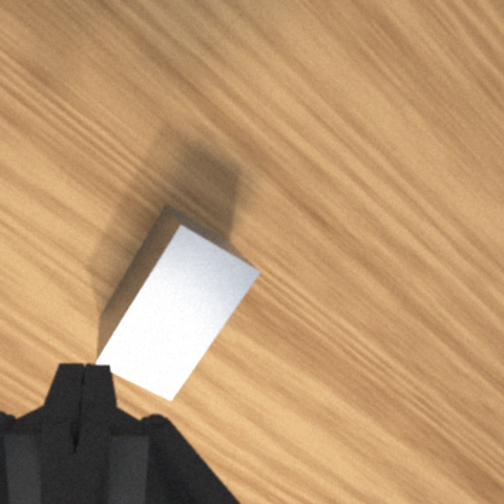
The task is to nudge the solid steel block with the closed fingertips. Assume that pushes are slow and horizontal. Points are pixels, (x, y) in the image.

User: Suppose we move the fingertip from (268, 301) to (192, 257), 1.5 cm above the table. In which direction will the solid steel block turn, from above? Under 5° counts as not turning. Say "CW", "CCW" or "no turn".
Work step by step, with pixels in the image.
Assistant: In the image, it goes mostly left.
The center of mass is at (168, 297). Projected to the push's height, it's at (164, 287).
The push's line passes above the center of mass.
Pushing left, above the center of mass, turns it counterclockwise.
Answer: CCW
